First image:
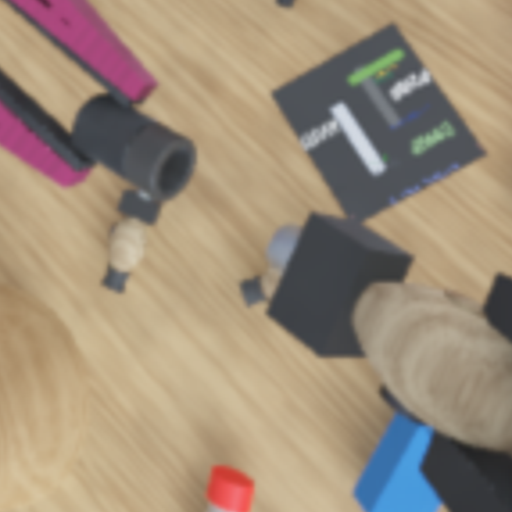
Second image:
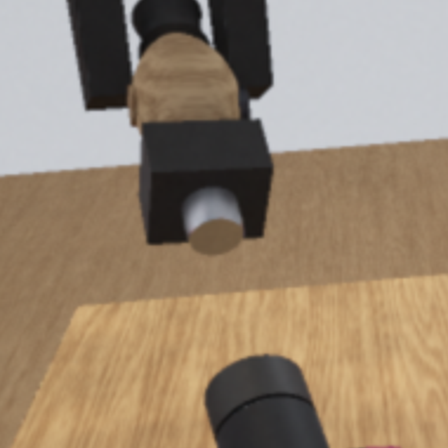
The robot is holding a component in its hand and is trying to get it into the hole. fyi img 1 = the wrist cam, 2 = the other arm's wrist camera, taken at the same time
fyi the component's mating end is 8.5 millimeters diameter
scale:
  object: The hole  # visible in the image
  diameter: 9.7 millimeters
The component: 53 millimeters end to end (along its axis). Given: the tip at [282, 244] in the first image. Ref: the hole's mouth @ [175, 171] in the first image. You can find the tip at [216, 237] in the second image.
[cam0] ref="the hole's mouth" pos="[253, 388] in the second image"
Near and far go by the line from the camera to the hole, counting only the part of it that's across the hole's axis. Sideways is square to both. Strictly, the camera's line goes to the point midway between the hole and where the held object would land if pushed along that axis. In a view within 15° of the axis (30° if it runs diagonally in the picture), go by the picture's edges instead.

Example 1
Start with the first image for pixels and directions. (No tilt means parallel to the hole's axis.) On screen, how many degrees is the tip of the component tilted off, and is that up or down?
4°, up
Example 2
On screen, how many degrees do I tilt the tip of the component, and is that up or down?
4°, down
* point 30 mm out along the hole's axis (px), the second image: [207, 244]
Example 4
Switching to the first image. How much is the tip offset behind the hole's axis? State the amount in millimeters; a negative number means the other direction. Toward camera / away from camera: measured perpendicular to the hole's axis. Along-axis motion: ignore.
-3.6
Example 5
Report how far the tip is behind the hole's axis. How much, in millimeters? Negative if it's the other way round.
-3.6
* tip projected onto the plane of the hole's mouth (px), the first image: [163, 171]
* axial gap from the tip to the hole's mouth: 27.2 mm
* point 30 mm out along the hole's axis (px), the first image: [307, 250]
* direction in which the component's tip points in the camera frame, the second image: [0.25, 0.75, -0.61]
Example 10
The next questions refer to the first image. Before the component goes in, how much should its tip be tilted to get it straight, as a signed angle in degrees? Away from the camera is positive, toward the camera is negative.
-5°
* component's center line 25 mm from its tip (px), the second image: [191, 124]
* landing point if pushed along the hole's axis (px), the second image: [259, 368]
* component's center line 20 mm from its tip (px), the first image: [384, 316]
